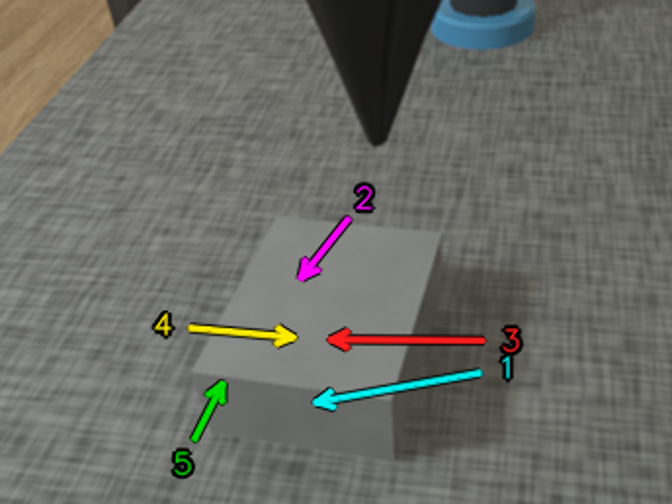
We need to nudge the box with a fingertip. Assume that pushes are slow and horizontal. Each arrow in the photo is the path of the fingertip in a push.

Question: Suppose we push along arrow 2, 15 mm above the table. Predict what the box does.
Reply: It slides, and turns counterclockwise by about 15° (seen from above).
